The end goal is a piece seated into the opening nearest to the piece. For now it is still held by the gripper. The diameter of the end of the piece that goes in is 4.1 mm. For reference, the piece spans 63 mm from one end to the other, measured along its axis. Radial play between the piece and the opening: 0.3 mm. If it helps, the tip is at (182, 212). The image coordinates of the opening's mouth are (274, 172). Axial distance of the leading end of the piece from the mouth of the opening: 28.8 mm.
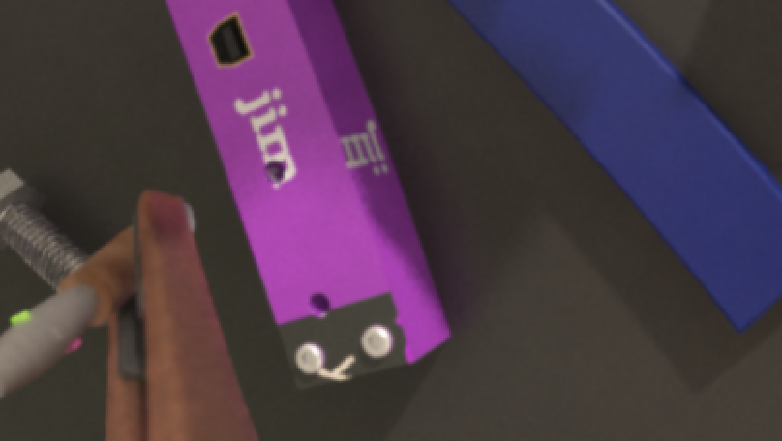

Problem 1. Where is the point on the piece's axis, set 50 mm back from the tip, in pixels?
(41, 337)
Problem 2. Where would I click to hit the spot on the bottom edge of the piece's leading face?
(185, 222)
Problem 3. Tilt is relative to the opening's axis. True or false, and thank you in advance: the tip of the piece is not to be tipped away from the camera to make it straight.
True
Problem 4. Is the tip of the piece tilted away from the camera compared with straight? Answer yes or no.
yes
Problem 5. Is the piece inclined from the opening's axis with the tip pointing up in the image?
yes
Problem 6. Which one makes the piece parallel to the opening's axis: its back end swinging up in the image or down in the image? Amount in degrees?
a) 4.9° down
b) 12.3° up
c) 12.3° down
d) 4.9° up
b
